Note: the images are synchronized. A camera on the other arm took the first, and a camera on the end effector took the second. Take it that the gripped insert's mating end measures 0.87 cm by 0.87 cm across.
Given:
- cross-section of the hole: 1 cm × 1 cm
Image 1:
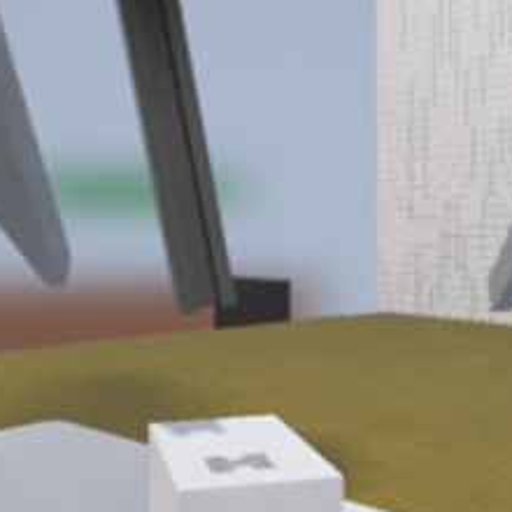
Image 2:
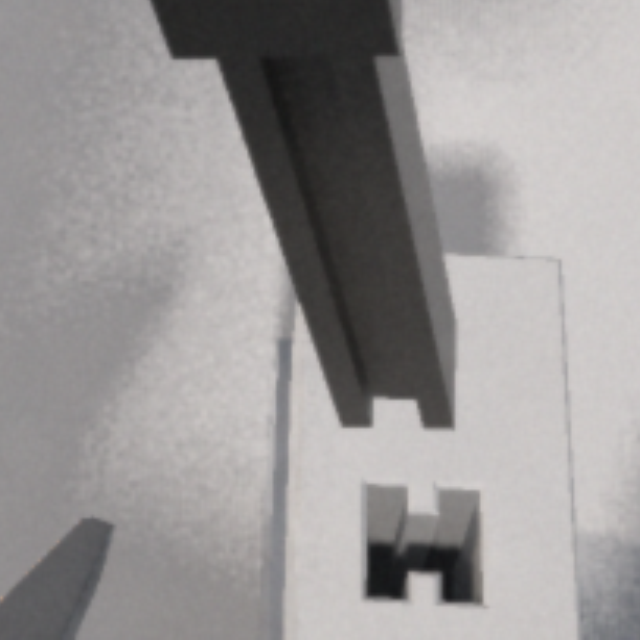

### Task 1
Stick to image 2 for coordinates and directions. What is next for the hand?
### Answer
Swing the gripped insert's tail end 10 deg right and 4 deg to the far side, pivoting on its tip. Turn it 2 deg counterclockwise, as seen from its tail end. Shift the gripped insert 5.2 mm right and 3.7 mm to the near side. Then slide it straight in.
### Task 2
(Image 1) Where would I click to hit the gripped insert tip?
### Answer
(205, 306)
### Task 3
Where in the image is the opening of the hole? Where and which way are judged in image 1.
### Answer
(239, 460)
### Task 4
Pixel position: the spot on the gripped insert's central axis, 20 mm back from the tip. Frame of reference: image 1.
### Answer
(181, 181)
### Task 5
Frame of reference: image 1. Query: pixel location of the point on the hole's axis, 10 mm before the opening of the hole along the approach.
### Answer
(239, 397)
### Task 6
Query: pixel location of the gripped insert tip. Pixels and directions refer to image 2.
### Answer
(399, 375)
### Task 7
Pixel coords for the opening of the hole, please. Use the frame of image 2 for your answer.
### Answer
(424, 540)
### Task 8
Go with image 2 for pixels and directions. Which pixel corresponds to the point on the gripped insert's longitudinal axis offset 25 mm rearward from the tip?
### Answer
(363, 238)
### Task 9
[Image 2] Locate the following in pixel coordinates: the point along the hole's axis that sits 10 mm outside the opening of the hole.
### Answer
(436, 500)
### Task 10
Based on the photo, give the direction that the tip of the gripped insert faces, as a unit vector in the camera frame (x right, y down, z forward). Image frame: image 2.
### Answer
[0.18, 0.56, 0.81]
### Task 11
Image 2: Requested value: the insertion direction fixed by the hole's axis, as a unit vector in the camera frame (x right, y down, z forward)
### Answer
[-0.01, 0.59, 0.81]
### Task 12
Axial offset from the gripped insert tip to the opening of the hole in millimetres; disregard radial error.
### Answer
23.9 mm
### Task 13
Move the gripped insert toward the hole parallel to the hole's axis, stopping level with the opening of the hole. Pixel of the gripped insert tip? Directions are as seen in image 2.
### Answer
(376, 483)
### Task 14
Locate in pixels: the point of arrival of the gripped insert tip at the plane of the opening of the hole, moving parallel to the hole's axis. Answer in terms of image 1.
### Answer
(207, 454)
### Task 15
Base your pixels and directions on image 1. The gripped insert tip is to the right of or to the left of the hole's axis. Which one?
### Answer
left
